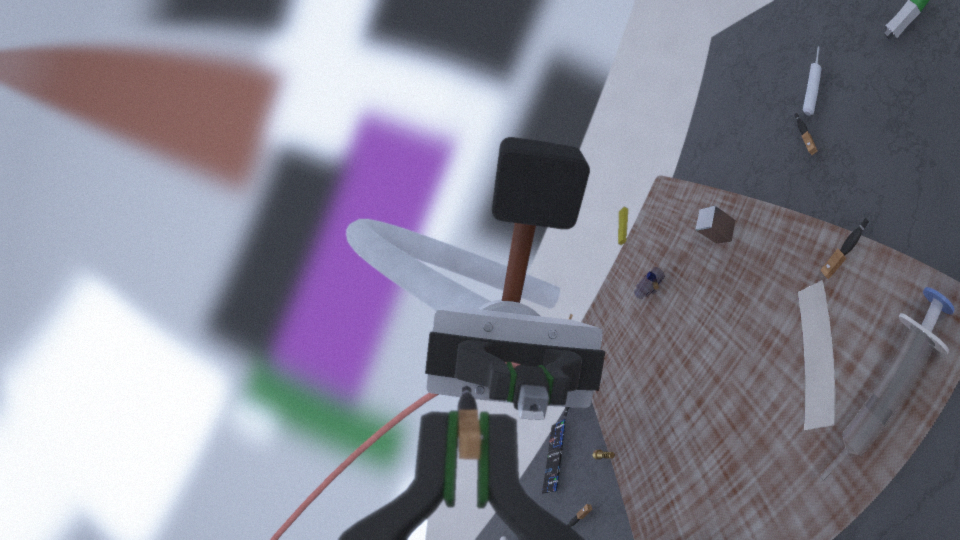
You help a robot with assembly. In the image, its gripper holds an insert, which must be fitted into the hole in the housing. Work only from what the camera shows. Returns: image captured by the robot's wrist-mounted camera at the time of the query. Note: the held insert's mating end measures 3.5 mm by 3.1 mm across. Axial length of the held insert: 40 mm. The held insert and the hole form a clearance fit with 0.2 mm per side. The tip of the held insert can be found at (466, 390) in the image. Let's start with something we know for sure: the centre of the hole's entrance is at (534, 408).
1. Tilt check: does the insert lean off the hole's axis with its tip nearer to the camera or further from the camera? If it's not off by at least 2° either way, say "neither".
further

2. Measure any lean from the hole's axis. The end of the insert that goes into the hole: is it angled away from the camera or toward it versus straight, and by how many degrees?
Away from the camera, 7°

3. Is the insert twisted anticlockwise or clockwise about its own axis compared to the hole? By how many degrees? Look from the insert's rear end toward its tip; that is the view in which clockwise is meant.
anticlockwise, 5°

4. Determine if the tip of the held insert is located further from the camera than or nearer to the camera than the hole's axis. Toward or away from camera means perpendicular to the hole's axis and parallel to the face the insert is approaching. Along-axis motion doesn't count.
nearer

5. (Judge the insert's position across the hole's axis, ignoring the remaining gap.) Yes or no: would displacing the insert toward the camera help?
No

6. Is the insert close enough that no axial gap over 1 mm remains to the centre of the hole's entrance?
yes
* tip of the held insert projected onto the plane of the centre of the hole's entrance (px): (466, 389)
